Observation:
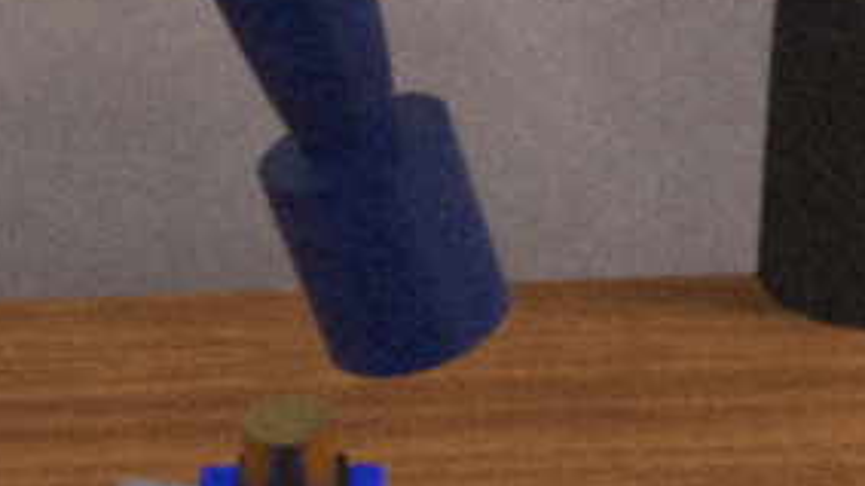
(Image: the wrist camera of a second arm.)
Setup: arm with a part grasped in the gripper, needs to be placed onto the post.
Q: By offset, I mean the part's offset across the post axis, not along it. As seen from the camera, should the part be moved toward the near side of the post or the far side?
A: near
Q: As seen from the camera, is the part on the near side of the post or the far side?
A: far
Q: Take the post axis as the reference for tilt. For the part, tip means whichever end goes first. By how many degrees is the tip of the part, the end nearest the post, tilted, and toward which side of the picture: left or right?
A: 18° to the right
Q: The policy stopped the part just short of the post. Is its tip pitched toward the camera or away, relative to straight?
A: Its tip is pitched toward the camera.
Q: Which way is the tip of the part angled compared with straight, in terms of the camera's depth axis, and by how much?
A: Toward the camera, 3°
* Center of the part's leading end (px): (420, 325)
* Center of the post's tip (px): (286, 419)
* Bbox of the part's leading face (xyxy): [329, 274, 512, 380]
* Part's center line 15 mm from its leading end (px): (359, 159)
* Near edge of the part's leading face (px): (422, 374)
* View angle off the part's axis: 62°
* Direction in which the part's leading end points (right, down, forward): [0.30, 0.84, 0.44]
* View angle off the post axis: 56°
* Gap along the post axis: 6 mm
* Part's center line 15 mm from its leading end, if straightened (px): (421, 153)
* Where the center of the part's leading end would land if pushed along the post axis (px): (420, 386)
